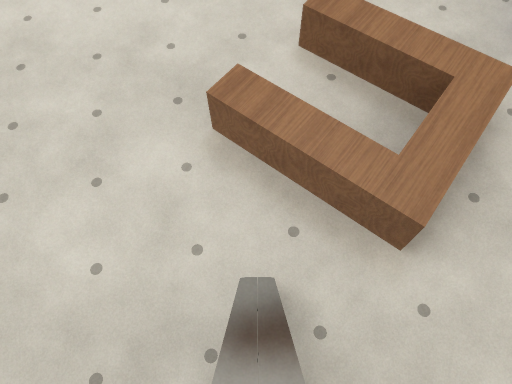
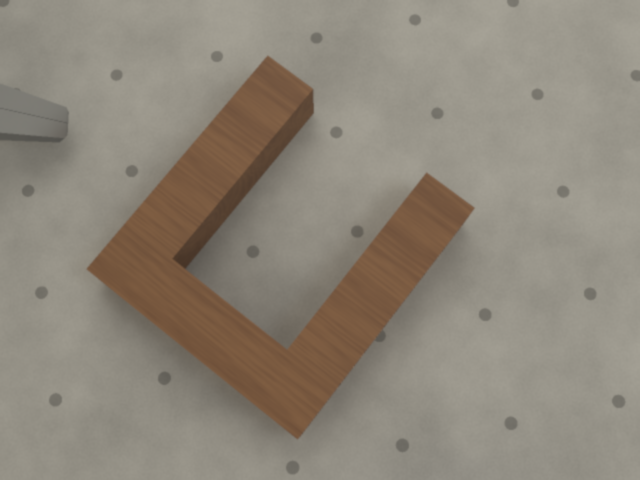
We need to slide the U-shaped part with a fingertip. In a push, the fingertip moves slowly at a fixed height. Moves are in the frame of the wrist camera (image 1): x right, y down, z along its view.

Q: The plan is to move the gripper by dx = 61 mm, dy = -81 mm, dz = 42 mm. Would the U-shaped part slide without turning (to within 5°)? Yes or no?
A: Yes

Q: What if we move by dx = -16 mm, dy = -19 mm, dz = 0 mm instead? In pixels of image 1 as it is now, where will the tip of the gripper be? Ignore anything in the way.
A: [221, 241]

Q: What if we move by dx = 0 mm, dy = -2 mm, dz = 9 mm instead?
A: [257, 272]
